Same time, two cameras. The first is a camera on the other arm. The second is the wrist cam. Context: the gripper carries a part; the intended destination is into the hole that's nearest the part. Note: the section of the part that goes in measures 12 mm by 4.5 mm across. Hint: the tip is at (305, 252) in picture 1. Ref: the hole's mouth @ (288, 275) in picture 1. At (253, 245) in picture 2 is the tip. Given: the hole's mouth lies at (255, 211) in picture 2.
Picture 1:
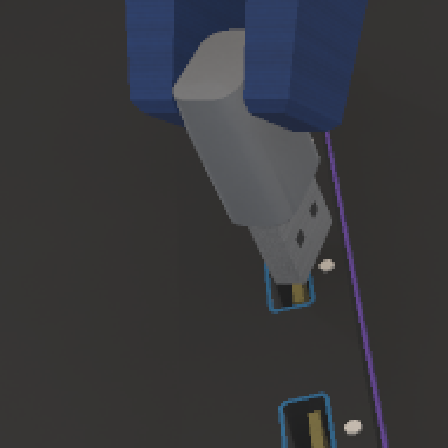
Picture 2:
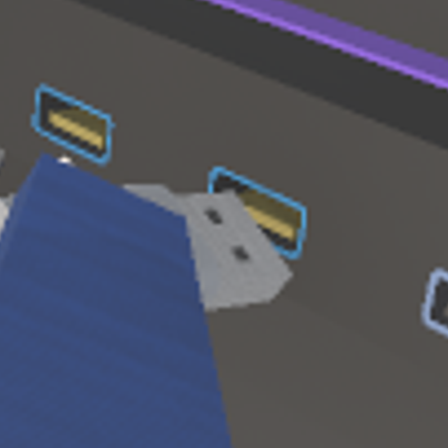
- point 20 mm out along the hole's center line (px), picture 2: (120, 250)
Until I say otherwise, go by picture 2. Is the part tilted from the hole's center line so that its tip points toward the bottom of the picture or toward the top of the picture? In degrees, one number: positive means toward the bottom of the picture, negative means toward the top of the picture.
+7
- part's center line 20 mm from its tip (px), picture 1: (256, 144)
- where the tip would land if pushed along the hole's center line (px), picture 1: (307, 262)
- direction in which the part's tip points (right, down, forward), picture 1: [0.20, 0.72, 0.67]
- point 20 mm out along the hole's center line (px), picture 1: (256, 158)
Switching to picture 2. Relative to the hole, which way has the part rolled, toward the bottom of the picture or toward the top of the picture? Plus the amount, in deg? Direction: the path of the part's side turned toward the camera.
26° down
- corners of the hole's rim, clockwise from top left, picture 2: (215, 170), (303, 211), (295, 255), (209, 212)
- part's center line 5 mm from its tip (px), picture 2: (220, 248)
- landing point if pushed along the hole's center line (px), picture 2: (263, 241)
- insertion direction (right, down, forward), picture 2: [0.68, -0.17, 0.71]
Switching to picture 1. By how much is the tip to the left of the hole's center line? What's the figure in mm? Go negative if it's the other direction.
-3.0
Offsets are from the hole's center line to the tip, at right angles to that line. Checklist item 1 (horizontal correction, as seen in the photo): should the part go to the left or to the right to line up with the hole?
Left
